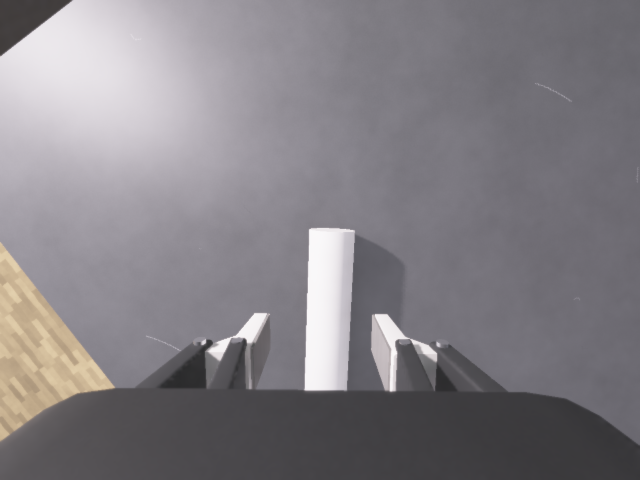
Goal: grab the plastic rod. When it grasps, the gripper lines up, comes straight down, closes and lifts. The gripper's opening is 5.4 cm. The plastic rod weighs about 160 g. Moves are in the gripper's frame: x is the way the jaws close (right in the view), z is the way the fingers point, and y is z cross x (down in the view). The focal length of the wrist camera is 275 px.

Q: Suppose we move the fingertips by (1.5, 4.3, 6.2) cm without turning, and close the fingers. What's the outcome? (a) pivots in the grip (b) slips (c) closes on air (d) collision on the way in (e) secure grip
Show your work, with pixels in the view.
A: Open fingertips: (305, 348) and (374, 349)
Their height above the table: 3.1 cm
Way in: clear.
The fingers overlap it by 0.4 cm from their tips.
They meet a corner or a slope.
That's too steep for friction to hold.
Answer: b

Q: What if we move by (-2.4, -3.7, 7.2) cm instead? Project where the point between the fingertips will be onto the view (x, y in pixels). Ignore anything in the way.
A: (291, 244)

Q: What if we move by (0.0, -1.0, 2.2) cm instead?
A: (321, 300)

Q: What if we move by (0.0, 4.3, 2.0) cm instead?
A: (320, 382)

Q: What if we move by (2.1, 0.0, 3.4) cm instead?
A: (353, 308)

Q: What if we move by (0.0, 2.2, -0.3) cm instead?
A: (320, 374)

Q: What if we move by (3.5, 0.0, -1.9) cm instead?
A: (396, 350)

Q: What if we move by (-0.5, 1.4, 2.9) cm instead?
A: (312, 332)
